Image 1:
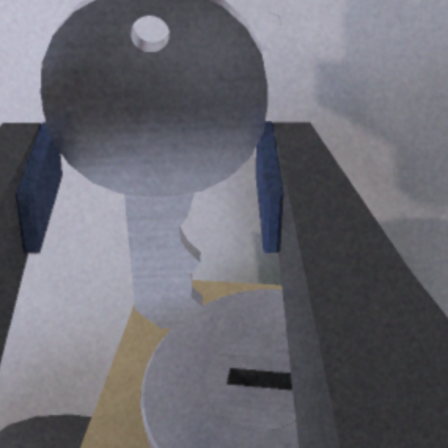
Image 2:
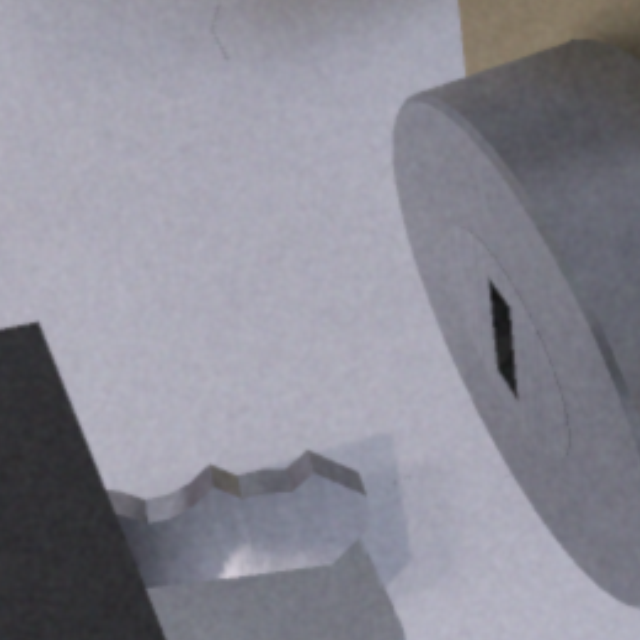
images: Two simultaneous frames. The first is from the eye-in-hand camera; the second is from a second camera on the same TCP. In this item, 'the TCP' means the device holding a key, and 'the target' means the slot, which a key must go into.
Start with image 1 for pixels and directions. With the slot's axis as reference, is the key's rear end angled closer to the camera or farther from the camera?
farther

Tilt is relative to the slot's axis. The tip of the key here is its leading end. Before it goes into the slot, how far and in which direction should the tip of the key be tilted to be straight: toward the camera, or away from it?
7° away from the camera

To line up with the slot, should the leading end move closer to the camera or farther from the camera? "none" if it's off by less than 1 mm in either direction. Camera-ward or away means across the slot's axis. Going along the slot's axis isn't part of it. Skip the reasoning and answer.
closer

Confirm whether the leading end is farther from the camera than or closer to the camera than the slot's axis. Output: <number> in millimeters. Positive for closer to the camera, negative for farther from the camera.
-2.3

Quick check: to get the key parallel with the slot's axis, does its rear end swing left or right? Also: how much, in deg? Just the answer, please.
left, 5 degrees

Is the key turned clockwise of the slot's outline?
No.
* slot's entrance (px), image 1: (262, 379)
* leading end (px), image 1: (172, 322)
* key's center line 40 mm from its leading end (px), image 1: (150, 15)
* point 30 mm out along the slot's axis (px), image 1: (240, 197)
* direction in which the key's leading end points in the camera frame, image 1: [0.04, 0.93, 0.36]
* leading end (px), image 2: (365, 498)
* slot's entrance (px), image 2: (504, 339)
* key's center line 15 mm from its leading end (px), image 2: (141, 530)
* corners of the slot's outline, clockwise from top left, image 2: (488, 275), (511, 306), (519, 401), (497, 369)
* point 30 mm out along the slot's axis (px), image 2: (41, 486)
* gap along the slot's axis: 10.5 mm
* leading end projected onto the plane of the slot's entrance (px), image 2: (520, 450)
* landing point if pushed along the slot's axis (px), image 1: (183, 378)

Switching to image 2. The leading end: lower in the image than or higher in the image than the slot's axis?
lower
